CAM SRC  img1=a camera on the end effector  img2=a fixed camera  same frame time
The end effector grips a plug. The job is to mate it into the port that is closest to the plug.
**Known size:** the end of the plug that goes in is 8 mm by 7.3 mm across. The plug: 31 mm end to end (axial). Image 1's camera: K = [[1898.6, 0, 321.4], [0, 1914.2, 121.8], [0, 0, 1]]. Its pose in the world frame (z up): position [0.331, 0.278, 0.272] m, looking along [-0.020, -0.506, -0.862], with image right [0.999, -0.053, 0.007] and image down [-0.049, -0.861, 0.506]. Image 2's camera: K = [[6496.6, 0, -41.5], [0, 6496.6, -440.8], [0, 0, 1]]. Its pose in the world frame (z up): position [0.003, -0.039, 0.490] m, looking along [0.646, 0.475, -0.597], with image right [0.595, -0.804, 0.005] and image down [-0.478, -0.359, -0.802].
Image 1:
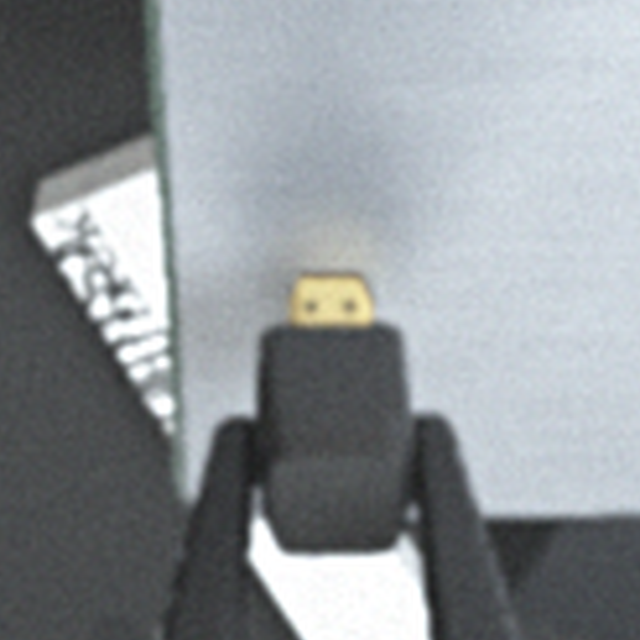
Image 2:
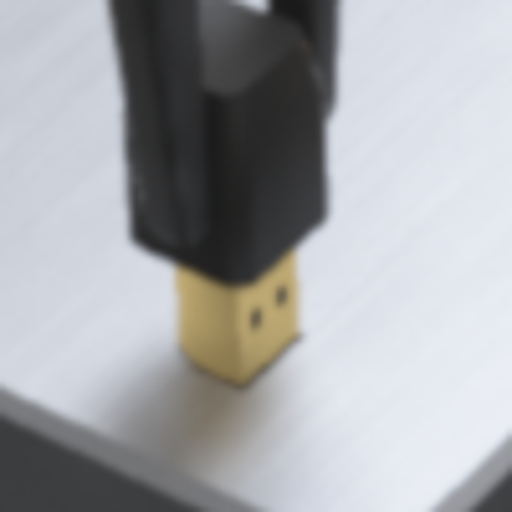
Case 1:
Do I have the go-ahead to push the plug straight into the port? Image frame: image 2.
Yes. It's lined up and straight, so slide it straight in.

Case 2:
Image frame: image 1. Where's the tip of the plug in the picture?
(329,309)

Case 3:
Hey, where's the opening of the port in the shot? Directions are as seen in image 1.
(331,308)

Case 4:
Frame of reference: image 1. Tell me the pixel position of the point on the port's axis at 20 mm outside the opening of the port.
(334,429)

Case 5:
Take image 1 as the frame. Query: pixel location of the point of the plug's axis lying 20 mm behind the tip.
(333,430)

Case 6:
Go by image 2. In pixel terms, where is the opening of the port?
(236,345)

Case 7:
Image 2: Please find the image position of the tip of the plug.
(234,344)

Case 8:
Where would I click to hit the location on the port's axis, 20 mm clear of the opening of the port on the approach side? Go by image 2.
(226,152)

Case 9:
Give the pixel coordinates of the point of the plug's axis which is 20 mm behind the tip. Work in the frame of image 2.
(225,151)

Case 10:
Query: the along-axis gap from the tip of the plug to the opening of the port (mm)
0.2

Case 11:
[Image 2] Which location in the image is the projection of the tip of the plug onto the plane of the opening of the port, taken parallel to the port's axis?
(234,346)

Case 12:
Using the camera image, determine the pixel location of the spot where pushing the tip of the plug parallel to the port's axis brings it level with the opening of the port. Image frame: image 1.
(329,308)
